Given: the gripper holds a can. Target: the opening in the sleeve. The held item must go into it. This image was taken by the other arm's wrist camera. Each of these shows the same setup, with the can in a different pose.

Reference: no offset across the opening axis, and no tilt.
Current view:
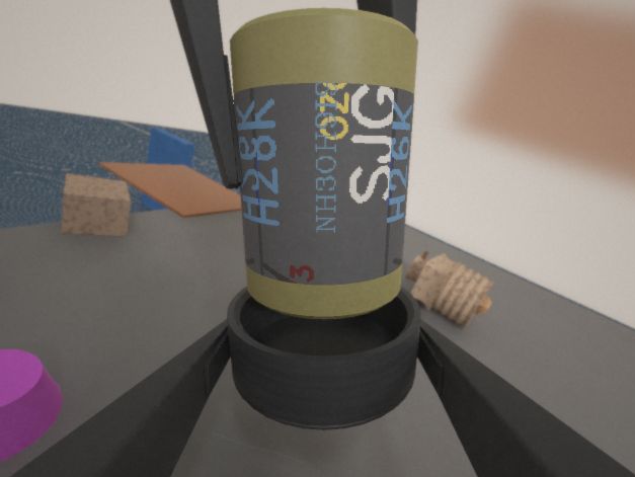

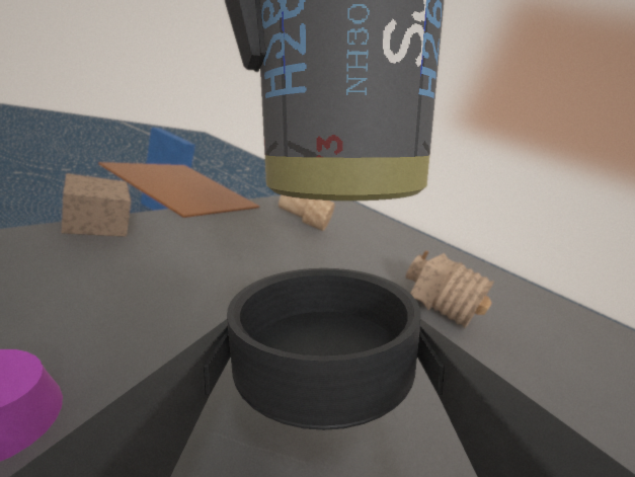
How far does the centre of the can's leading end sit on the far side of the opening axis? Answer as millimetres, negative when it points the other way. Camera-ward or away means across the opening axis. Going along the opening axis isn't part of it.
5
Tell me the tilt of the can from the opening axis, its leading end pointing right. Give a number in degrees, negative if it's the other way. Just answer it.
0
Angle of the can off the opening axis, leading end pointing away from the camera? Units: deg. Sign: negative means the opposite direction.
0
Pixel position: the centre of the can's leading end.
(345, 188)
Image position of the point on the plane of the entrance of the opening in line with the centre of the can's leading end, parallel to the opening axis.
(343, 295)
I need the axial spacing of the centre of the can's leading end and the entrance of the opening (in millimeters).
41 mm

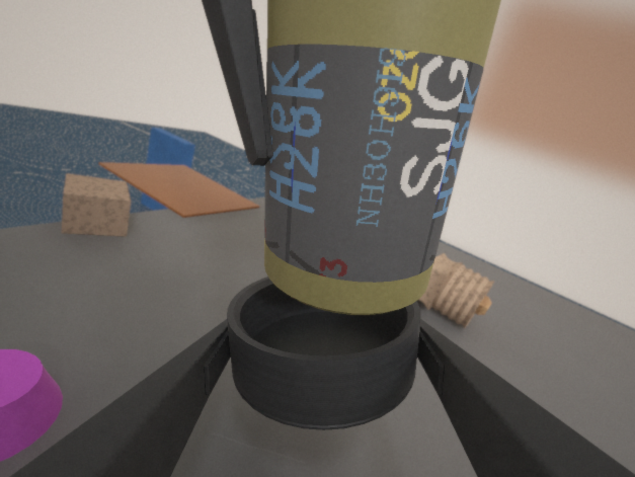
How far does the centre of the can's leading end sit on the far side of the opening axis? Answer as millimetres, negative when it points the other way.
-5
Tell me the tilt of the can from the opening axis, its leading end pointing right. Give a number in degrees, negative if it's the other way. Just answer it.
-5
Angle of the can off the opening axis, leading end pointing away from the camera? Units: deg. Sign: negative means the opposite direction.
8
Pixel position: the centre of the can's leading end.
(345, 269)
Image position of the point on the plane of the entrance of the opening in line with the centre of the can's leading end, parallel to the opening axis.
(344, 308)
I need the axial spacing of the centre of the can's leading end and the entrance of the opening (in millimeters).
15 mm
